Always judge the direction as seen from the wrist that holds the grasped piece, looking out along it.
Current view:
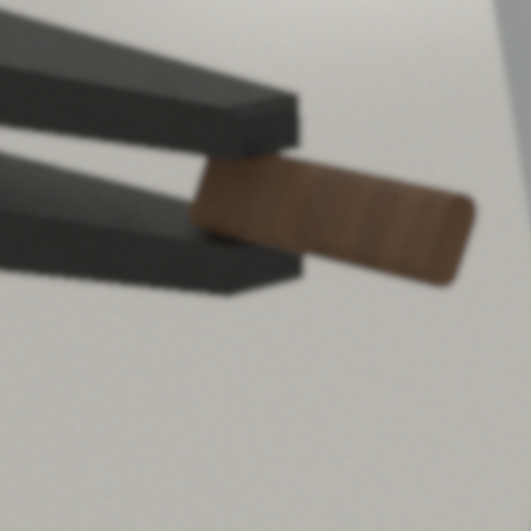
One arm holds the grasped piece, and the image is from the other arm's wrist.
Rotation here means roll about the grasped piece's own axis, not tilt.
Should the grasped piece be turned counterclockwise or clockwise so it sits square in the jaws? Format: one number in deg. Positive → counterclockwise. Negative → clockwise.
-25

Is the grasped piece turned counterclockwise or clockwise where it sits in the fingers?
counterclockwise
